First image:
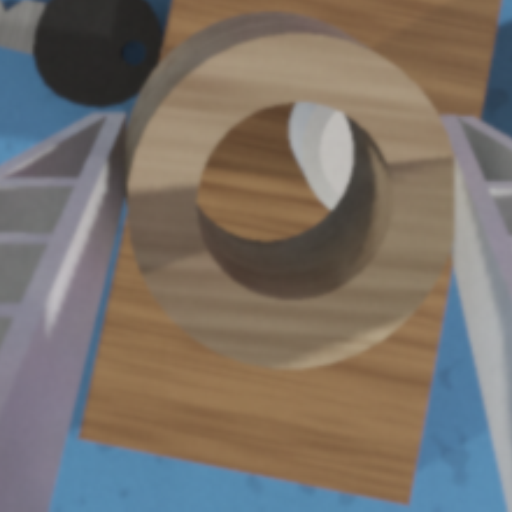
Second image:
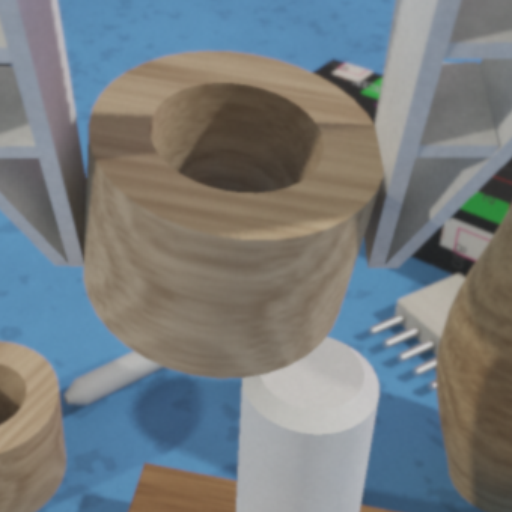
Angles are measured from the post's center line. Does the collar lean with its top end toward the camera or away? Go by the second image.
toward
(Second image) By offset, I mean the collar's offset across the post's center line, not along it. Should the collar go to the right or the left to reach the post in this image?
The right
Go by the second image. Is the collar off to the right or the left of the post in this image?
The left
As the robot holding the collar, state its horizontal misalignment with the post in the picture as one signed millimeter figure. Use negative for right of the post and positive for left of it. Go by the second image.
+12.5 mm
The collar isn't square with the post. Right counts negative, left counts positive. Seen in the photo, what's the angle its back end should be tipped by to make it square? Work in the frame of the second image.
6.5°
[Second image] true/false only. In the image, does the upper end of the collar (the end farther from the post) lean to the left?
false
